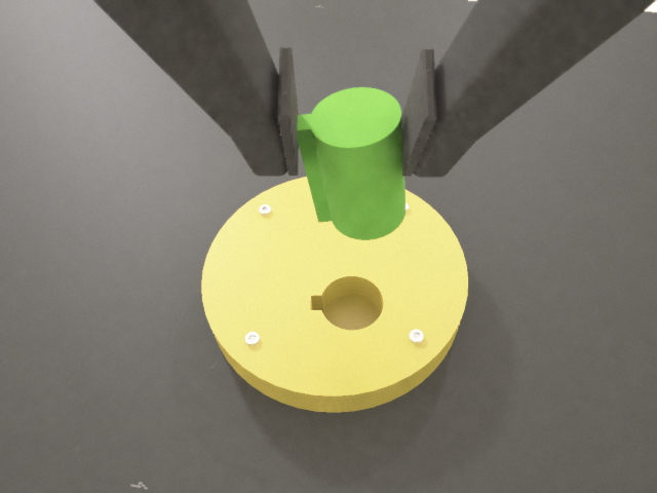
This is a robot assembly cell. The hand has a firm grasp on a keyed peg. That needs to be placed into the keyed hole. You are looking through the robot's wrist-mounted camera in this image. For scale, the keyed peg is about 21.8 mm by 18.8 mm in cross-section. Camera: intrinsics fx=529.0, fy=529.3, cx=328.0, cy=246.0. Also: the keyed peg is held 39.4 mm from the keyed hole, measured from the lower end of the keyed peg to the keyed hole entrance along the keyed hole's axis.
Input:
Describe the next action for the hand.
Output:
Swing the keyed peg's top 6° right, pivoting on its lower end. Shift the keyed peg 0.0039 m left and 0.0029 m to the near side. Then push it straight in.
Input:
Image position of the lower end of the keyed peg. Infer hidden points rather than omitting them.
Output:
(367, 210)
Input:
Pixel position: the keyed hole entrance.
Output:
(351, 302)
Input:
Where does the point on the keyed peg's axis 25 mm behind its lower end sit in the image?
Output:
(357, 132)
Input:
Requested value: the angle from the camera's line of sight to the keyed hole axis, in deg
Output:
31°
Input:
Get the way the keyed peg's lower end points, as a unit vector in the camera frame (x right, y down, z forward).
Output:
[0.15, 0.60, 0.79]
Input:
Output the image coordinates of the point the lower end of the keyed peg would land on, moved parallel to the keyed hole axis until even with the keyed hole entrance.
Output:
(364, 294)
